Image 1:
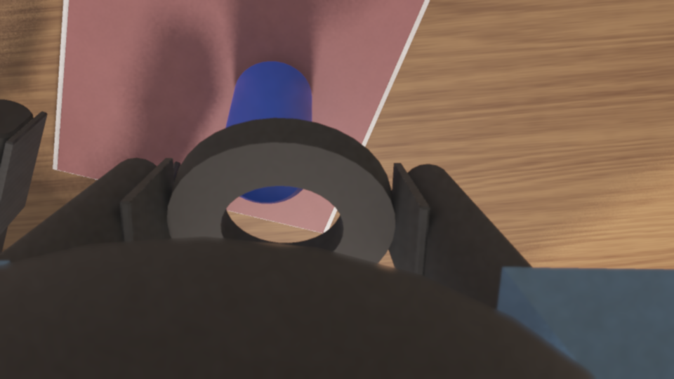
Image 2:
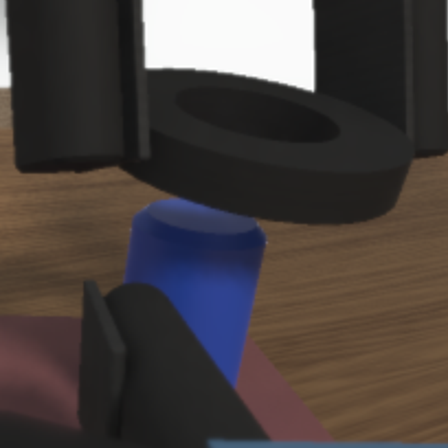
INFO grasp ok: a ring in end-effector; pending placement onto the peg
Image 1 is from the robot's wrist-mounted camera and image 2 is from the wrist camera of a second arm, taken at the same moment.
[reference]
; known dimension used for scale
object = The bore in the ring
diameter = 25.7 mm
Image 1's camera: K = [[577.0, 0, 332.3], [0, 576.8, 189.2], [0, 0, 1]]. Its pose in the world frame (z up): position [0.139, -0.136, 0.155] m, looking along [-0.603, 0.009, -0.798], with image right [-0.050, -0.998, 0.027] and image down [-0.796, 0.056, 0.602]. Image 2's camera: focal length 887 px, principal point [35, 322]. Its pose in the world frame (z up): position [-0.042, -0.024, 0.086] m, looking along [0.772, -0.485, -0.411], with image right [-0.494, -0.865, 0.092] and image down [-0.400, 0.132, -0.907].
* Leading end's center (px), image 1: [283, 204]
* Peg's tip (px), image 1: [264, 172]
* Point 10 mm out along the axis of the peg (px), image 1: [261, 199]
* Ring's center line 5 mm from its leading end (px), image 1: [283, 220]
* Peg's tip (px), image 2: [201, 215]
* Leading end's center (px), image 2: [243, 161]
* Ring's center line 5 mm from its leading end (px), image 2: [251, 130]
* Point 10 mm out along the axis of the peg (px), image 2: [212, 154]
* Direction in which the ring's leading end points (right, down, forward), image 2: [-0.14, 0.85, 0.50]
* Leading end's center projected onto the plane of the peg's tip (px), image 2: [232, 217]
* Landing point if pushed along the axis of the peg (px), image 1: [285, 179]

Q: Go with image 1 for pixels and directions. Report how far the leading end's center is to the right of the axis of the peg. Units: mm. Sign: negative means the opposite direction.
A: 5.0

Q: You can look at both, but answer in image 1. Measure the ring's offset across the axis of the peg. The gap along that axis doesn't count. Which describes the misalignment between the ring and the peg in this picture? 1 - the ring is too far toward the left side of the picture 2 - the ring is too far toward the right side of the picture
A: 2

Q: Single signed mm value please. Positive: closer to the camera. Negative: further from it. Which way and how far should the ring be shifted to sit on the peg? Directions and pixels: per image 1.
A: 1.4

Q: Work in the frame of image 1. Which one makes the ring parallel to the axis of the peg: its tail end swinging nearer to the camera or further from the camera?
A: Nearer

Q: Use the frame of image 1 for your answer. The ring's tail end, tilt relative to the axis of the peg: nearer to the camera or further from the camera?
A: Further
